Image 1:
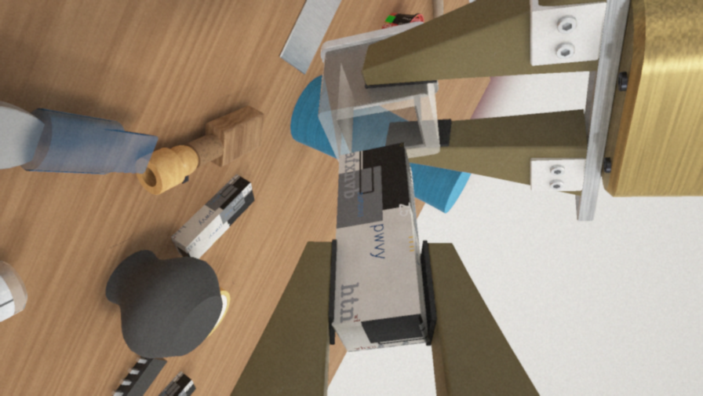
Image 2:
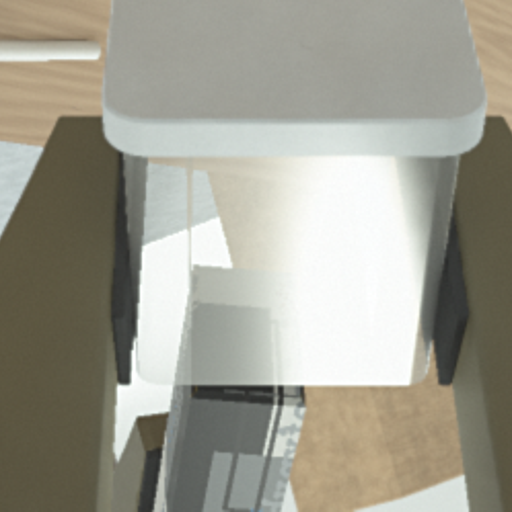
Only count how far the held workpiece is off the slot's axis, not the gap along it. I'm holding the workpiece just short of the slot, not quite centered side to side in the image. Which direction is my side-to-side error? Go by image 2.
Leftward.
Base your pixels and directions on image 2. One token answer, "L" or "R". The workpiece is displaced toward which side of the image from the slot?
L
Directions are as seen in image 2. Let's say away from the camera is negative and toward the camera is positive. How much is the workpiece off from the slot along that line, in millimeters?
-1 mm
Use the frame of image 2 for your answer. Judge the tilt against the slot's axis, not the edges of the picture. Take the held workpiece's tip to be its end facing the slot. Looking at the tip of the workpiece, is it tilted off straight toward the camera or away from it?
Away
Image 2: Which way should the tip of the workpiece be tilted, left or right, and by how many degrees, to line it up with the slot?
Left, 7 degrees
